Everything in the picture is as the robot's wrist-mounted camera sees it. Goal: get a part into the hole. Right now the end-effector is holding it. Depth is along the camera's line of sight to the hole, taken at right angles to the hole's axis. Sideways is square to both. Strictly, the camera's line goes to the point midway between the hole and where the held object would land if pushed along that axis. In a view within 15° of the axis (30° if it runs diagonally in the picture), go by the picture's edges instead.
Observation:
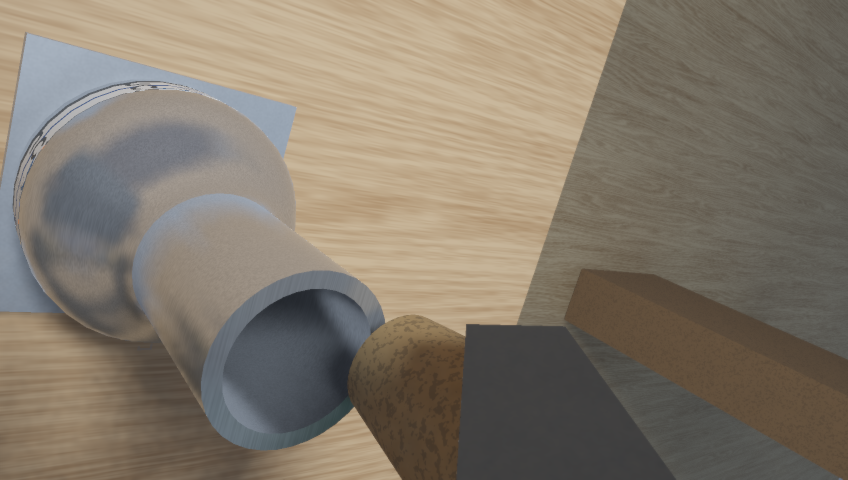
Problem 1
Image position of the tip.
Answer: (397, 366)

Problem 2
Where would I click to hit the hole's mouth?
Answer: (302, 362)

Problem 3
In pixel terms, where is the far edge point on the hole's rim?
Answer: (344, 400)

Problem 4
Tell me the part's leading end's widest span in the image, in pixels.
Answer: 115

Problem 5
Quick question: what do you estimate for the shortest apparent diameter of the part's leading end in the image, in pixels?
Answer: 77

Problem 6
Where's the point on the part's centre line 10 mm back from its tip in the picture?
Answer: (427, 392)

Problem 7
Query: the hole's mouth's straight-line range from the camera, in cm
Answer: 11.4 cm

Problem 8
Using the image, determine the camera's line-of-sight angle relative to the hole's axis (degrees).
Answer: 41

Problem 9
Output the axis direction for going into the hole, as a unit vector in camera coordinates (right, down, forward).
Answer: [-0.59, -0.34, 0.73]

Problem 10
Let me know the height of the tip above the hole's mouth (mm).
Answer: 2.5

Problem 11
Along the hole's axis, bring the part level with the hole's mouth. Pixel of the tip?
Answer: (390, 360)

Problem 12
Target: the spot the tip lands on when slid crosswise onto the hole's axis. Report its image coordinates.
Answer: (308, 369)

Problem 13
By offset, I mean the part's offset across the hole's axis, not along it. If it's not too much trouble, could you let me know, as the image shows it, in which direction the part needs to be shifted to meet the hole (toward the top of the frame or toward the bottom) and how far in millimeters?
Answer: Toward the bottom of the frame, 11.6 mm

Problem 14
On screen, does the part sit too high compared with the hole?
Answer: Yes

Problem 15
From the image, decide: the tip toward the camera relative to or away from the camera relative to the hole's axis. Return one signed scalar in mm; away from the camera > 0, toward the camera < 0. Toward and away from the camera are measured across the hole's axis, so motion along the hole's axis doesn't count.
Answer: 16.2

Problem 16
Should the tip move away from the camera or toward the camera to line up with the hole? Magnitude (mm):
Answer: 16.2 mm toward
